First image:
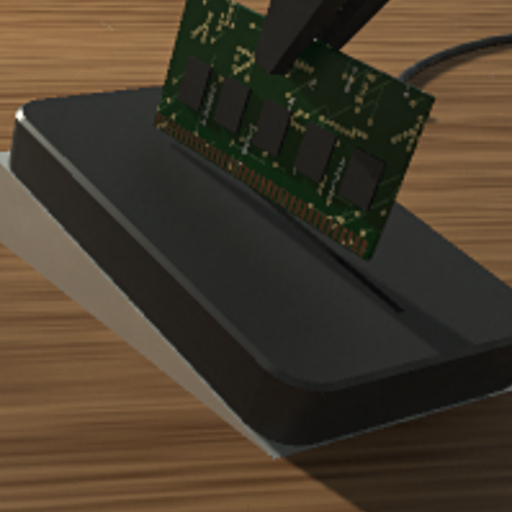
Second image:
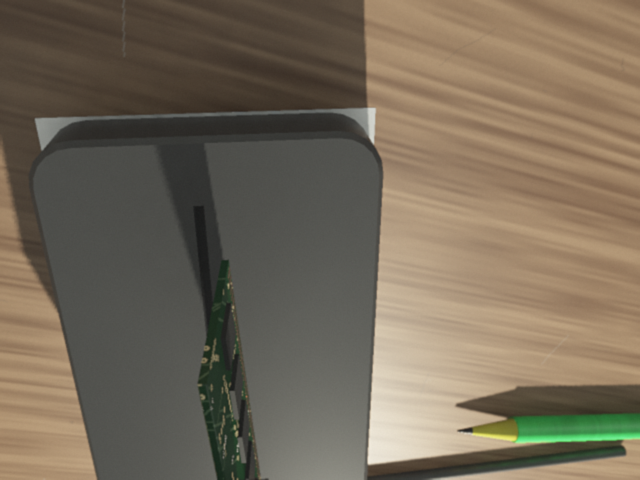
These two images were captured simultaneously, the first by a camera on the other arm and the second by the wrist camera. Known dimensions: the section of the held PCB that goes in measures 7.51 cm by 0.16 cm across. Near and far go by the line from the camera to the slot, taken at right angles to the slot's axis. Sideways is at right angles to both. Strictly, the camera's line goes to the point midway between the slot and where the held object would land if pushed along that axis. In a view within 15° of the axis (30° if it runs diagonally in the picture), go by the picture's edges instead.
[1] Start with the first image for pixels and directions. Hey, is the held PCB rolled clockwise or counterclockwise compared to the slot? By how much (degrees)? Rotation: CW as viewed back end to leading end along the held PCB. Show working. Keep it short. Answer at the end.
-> Across its leading end, its midline runs from [159, 128] to [363, 257]
Matched to the slot, that would run from [164, 127] to [357, 258]
So it's rolled about 3° counterclockwise
=> Counterclockwise, 3°

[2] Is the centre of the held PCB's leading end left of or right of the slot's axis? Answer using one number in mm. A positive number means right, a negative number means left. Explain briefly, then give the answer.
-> Leading end at [251, 186], slot at [292, 219]
Gap along the axis ≈ 5.0 mm
Pushed straight in, it lands at [245, 205]
Its miss has a component of 48.3 px left
Scale that way ≈ 4.31 px/mm
Offset = 48.3 / 4.31 = 11.2 mm
=> -11.2

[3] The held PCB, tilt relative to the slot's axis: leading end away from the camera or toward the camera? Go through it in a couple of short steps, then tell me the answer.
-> If it were straight, the held PCB would be seen about 63° from end-on
It's seen about 71° from end-on
Its back end leans 71 - 63 = 8° away from the camera, so its leading end points toward the camera
=> Toward

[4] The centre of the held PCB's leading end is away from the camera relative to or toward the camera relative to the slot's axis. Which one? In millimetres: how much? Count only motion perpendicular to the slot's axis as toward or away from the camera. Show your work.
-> The first image: leading end at [251, 186], slot at [292, 219]
The second image: leading end at [244, 385], slot at [212, 346]
Let g be the gap along the axis, d the offset away from the first image's camera, and s the offset to the right in the first image
s ≈ -11.2 mm
In the first image it looks 4.6 mm out along the axis: 0.88 g + 0.47 d + 0.01 s = 4.6
In the second image it looks 8.3 mm across the axis (right is positive): -0.64 d - 0.77 s = 8.3
Solving: g = 5.1 mm, d = 0.5 mm
=> Away, 0.5 mm
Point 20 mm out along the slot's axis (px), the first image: [318, 143]
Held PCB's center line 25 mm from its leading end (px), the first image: [285, 83]
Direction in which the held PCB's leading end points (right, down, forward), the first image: [-0.17, 0.83, 0.53]
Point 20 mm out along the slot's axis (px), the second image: [209, 403]
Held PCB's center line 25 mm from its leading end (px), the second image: [234, 472]
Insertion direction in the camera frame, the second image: [-0.12, -0.46, 0.88]
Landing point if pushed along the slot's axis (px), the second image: [243, 371]

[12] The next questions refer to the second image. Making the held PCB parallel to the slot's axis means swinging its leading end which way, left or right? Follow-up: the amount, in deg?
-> Left, 5°

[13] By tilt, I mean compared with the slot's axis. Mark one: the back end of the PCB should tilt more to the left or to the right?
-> right
